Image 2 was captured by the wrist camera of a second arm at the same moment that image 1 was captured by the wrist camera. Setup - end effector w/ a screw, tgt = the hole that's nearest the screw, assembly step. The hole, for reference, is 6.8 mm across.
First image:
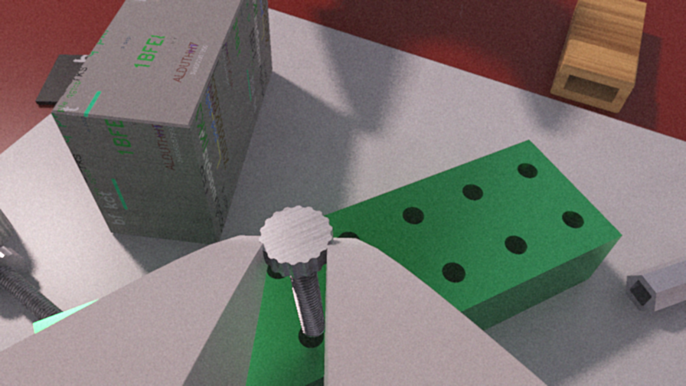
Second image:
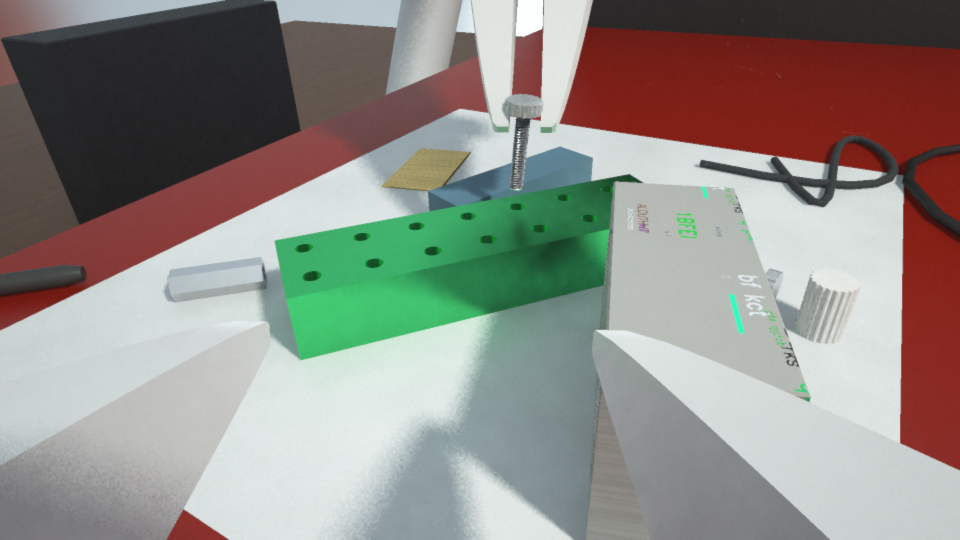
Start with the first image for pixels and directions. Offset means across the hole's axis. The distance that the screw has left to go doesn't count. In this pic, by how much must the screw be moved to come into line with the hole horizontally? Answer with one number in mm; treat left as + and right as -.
+0.6 mm
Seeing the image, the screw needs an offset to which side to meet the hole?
The left
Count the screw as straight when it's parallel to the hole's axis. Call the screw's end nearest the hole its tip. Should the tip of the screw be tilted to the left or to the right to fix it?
The tip should be tilted to the left.
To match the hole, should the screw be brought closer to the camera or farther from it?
Farther
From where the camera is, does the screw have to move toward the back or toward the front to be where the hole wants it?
back
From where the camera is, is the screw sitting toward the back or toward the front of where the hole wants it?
front
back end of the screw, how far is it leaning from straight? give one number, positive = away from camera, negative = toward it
+3.0°
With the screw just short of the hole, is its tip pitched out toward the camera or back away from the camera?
Out toward the camera
